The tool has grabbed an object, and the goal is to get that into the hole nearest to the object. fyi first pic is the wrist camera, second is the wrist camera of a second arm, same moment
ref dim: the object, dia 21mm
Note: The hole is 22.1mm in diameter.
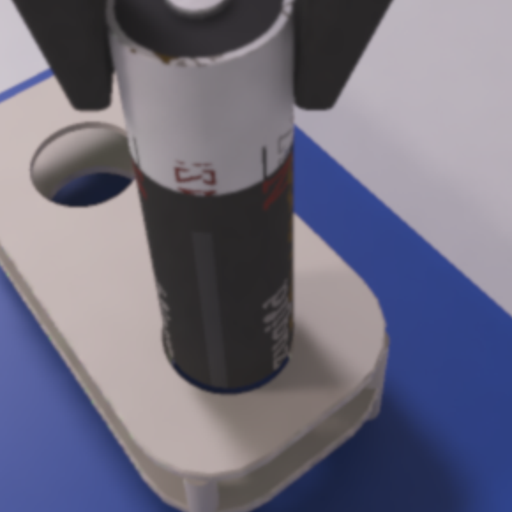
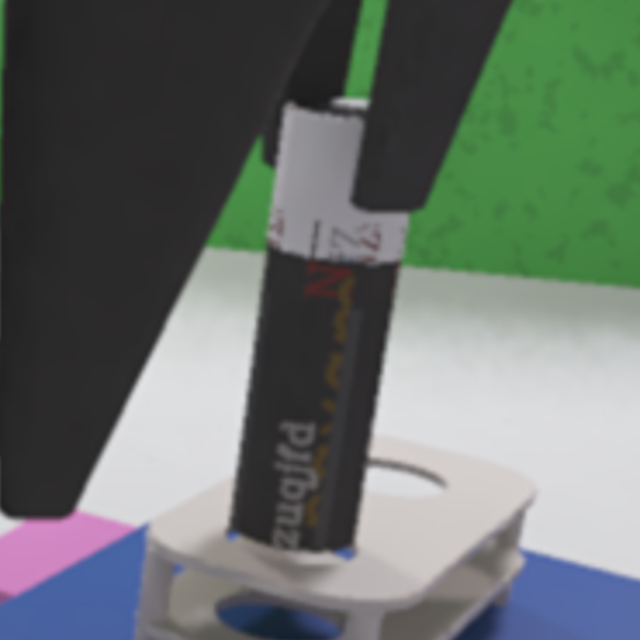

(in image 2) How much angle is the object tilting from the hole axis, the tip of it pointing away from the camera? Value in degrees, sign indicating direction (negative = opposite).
-0.2

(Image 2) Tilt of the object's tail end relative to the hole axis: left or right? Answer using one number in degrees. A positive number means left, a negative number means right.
+0.3

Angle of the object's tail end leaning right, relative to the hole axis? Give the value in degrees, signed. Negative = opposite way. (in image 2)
-0.3
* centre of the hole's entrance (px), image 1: (228, 331)
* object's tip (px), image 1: (229, 328)
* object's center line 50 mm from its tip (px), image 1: (209, 120)
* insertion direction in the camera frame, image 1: [0.08, 0.72, 0.69]
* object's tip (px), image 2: (291, 531)
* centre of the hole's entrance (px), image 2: (291, 540)
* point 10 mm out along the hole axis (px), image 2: (300, 483)
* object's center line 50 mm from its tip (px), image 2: (336, 237)
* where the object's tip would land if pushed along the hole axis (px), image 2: (290, 540)
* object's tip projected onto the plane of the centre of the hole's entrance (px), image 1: (229, 333)
